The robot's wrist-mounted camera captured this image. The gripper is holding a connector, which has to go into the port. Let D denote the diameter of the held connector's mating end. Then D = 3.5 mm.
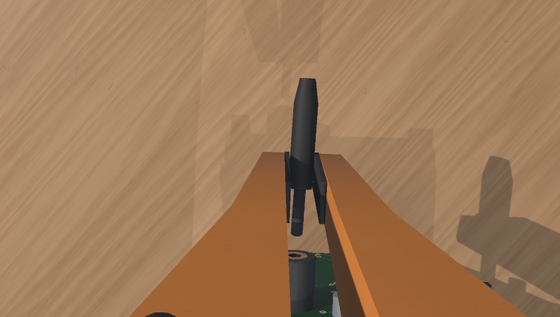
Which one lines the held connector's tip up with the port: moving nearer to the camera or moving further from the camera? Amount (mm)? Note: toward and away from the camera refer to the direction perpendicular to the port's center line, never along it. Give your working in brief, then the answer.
Leading end at (296, 235), port at (294, 255)
Gap along the axis ≈ 6.2 mm
Pushed straight in, it lands at (295, 256)
Its miss has a component of 0.7 px nearer to the camera
Scale that way ≈ 0.98 px/mm
Offset = 0.7 / 0.98 = 0.7 mm
Final answer: further, 0.7 mm
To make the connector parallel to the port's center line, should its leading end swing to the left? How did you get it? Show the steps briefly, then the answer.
Leading end at (296, 235)
30 mm back along its center line: (303, 132)
If it were straight, that would be at (300, 132)
The difference has a component of 3.7 px to the right
At about 3.52 px/mm, that's 3.7 / 3.52 = 1.1 mm
Its back end leans asin(1.1 / 30) = 2° that way, so its leading end points to the left
Final answer: no
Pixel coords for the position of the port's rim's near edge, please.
(294, 257)
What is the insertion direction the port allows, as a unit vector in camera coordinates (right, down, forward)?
[-0.03, 0.99, 0.12]
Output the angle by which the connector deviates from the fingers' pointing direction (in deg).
97°
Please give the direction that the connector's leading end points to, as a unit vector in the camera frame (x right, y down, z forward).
[-0.07, 0.99, 0.11]
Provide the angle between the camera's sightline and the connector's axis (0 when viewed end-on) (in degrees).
76°
